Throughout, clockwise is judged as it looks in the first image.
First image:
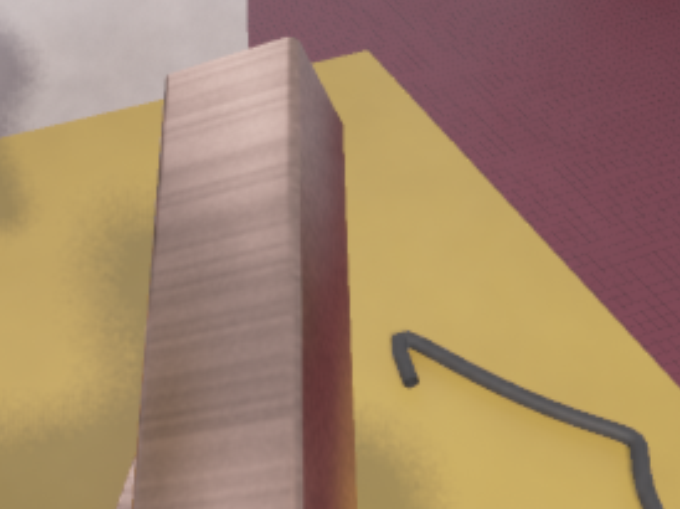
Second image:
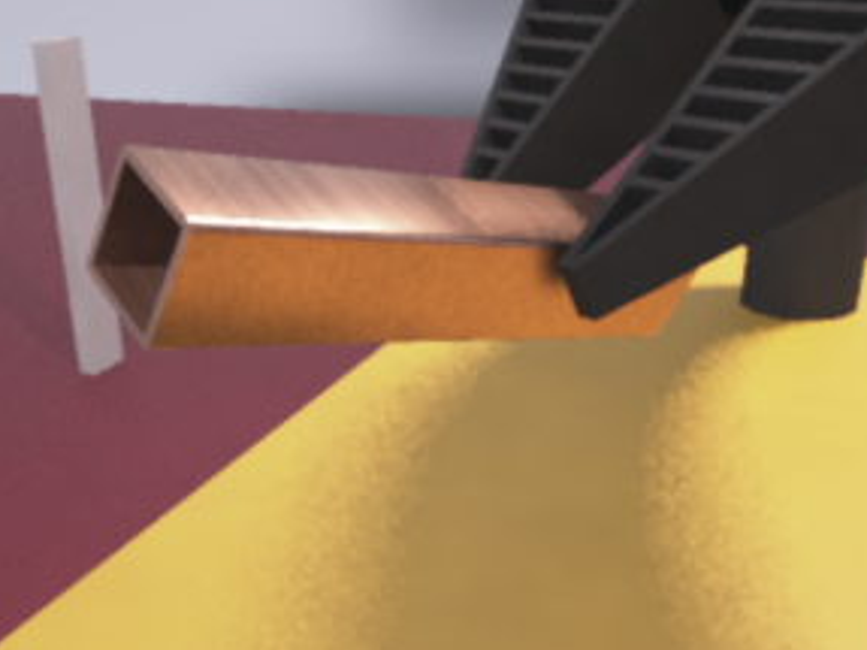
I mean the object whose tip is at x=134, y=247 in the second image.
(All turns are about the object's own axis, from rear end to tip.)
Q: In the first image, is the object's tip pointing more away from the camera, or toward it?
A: Away
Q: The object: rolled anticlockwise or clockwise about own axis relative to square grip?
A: Anticlockwise
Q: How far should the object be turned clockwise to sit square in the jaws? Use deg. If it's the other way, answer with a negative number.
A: 22.4
